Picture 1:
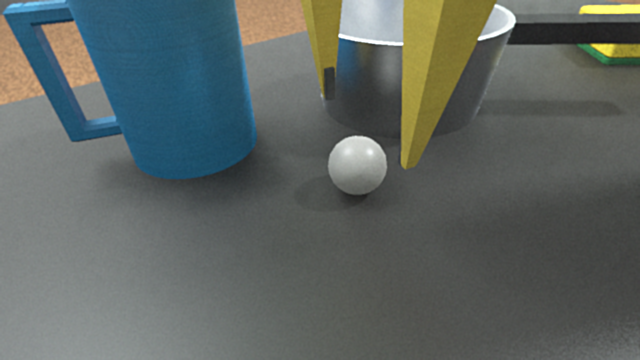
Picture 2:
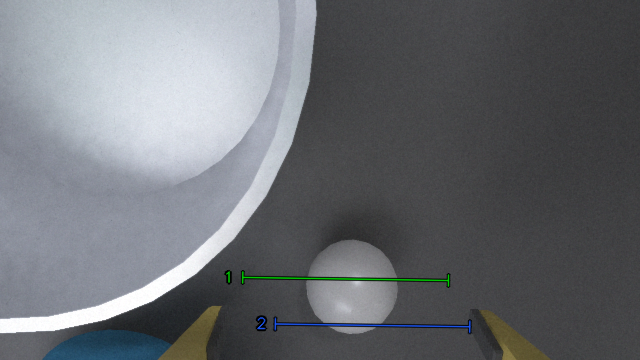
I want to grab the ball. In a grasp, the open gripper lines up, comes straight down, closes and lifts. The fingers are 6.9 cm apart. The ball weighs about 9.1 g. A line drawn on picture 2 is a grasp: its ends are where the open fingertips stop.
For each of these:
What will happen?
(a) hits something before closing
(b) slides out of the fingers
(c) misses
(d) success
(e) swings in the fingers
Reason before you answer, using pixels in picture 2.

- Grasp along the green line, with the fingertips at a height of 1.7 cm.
Open fingertips: [242, 277] and [448, 280]
Way in: clear.
The fingers overlap it by 1.4 cm from their tips.
Width at the pads: 2.9 cm
Once gripped, the pads press on it about 10° from head-on.
Weight: about 9.1 g
Center of mass: [351, 285], 0.3 cm horizontally from the middle of where it's gripped
The pads can hold that.
Answer: d
